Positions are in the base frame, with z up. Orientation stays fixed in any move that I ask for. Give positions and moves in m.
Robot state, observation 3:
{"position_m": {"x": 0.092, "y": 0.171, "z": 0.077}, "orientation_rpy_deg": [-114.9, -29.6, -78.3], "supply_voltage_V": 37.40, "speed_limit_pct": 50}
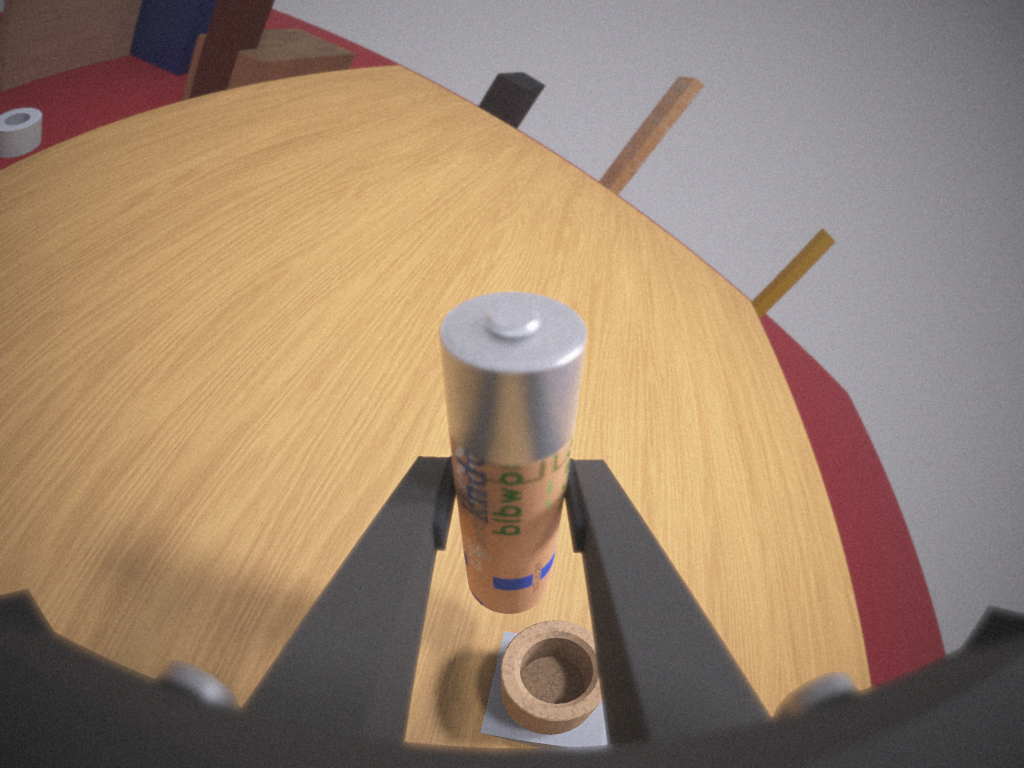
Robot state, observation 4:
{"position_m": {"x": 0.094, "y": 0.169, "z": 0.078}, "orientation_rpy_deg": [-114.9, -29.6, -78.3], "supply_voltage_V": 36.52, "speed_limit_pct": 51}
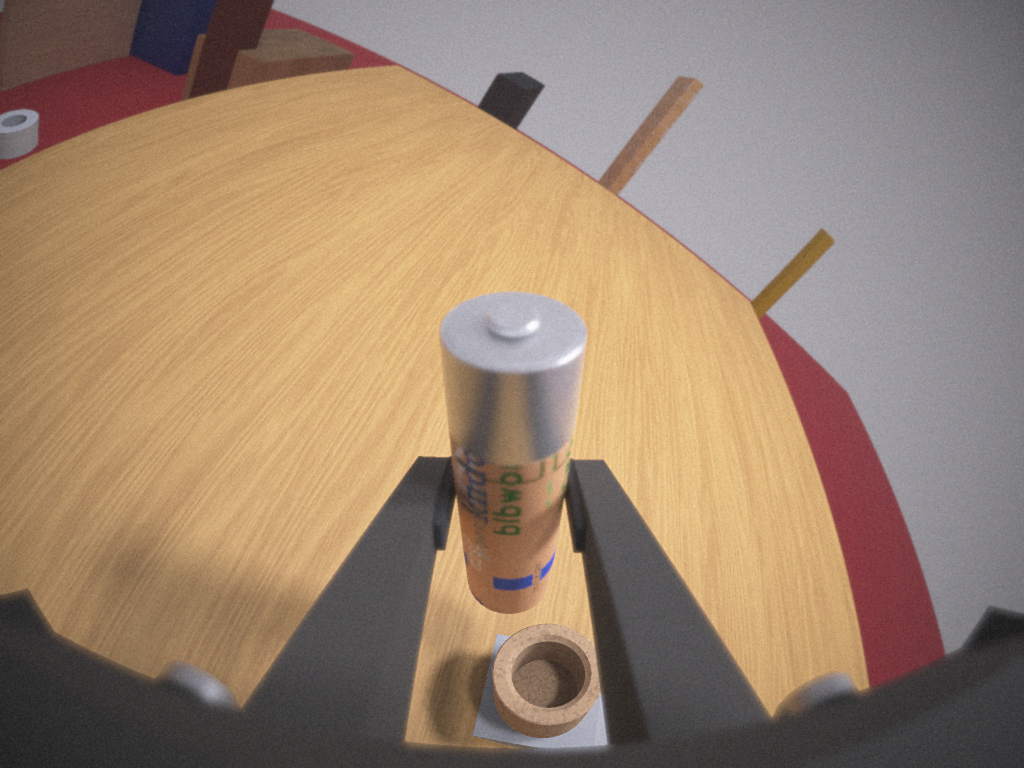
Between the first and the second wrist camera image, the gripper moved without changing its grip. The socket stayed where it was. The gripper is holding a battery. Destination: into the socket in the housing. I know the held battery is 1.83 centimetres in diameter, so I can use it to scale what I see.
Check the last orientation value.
[-114.9, -29.6, -78.3]
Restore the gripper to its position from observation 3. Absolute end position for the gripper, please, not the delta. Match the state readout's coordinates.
{"x": 0.092, "y": 0.171, "z": 0.077}
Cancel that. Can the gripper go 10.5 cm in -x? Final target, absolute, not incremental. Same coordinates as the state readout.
{"x": -0.011, "y": 0.169, "z": 0.078}
